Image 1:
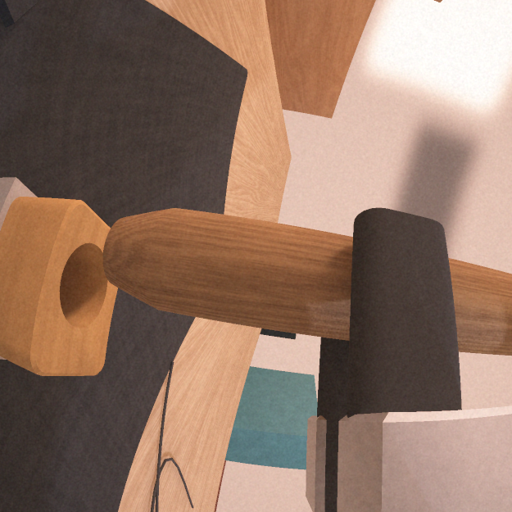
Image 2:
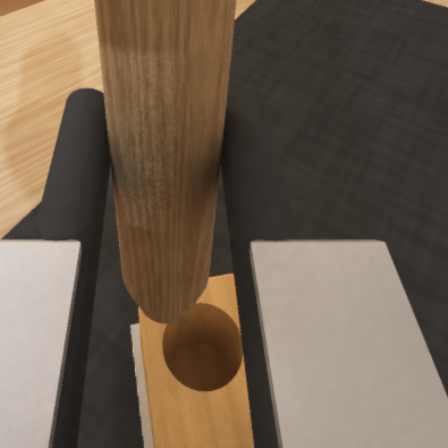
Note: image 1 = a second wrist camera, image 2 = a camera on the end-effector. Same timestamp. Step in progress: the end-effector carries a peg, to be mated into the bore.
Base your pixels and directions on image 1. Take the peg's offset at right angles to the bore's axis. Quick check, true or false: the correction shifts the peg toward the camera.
False

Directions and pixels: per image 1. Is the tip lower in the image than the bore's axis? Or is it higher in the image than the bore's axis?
higher

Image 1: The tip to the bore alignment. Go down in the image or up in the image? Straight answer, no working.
down
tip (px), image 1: (121, 251)
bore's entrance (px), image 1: (85, 286)
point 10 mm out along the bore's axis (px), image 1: (112, 291)
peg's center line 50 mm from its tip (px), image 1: (325, 284)
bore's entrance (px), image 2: (202, 344)
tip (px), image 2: (165, 293)
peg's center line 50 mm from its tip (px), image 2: (165, 178)
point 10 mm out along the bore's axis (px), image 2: (204, 328)
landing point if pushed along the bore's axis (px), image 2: (165, 319)
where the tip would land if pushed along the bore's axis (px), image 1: (77, 244)
